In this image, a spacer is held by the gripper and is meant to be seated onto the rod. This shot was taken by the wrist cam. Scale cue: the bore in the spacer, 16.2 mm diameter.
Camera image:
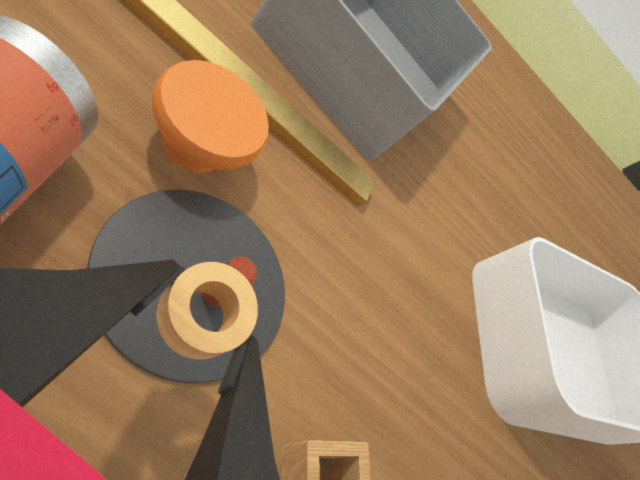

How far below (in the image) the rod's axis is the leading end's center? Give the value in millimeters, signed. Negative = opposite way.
26.0
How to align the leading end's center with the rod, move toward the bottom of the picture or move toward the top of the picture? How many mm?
26.0 mm up
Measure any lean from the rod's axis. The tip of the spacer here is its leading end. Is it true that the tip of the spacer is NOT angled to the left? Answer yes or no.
yes
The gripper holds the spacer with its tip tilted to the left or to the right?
The tip is tilted to the right.
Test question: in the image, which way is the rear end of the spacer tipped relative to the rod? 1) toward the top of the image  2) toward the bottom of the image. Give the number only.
2
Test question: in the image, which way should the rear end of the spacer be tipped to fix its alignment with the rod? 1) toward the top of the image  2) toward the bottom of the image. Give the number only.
1
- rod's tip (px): (244, 269)
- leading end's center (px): (200, 315)
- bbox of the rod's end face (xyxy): [234, 259, 254, 280]
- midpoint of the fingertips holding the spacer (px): (212, 304)
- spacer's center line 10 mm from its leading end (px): (210, 309)
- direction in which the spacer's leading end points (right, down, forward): [-0.52, 0.34, 0.78]
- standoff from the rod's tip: 11.2 mm
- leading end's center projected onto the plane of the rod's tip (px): (188, 324)
